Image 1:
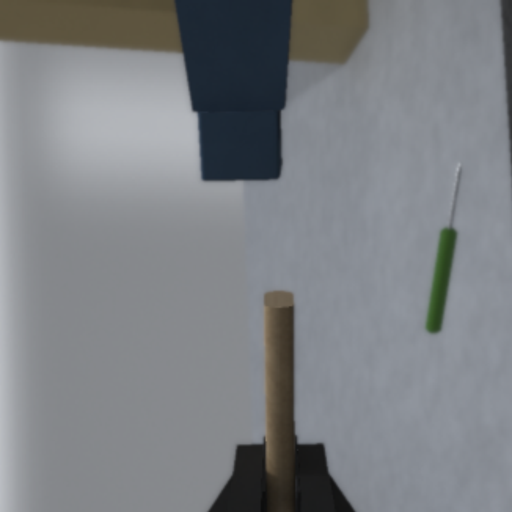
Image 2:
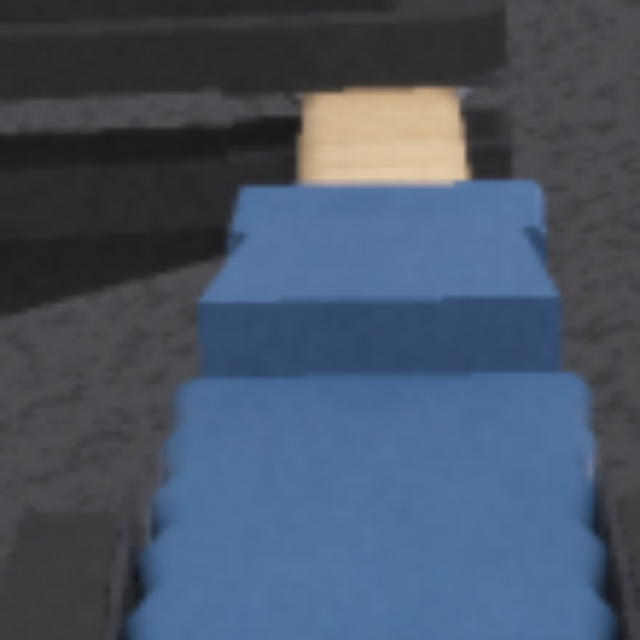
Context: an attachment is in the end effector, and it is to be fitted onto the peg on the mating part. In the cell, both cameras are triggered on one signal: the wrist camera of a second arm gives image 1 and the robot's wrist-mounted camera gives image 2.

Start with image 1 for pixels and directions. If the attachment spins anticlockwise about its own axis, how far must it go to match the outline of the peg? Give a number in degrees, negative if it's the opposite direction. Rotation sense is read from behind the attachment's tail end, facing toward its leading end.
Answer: +1
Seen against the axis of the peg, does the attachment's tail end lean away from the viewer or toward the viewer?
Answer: Toward
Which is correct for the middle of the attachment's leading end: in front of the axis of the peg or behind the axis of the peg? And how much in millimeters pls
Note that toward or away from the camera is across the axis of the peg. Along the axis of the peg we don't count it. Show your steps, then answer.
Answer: Image 1: leading end at x=244, y=173, peg at x=278, y=298
Image 2: leading end at x=391, y=269, peg at x=387, y=241
Let g be the gap along the axis, d the offset away from image 1's camera, and s the offset to the right in image 1
s ≈ -4.9 mm
In image 1 it looks 18.4 mm out along the axis: 0.98 g + 0.22 d = 18.4
In image 2 it looks 0.2 mm across the axis (right is positive): 1.0 d + 0.02 s = 0.2
Solving: g = 18.7 mm, d = 0.3 mm
Answer: Behind, 0.3 mm
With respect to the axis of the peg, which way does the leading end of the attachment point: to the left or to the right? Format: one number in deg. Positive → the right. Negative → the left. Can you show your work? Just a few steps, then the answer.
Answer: Leading end at x=244, y=173
20 mm back along its center line: x=238, y=26
If it were straight, that would be at x=241, y=26
The difference has a component of 2.7 px to the left
At about 7.19 px/mm, that's 2.7 / 7.19 = 0.4 mm
Its tail end leans asin(0.4 / 20) = 1° that way, so its leading end points to the right
Answer: +1
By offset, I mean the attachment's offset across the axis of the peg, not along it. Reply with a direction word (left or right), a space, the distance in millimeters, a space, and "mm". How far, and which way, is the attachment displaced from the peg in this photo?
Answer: left 4.9 mm
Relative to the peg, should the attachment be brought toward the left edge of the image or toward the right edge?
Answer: It should be brought toward the right edge.
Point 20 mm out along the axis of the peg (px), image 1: x=277, y=164
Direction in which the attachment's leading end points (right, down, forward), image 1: [0.02, 0.94, 0.34]
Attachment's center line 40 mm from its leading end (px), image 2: x=377, y=542
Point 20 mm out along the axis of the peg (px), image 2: x=393, y=352
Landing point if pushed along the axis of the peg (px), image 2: x=386, y=170
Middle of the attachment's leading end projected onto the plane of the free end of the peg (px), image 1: x=247, y=298
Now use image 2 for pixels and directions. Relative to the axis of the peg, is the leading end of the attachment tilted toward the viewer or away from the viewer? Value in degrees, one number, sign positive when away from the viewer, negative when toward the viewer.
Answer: +1
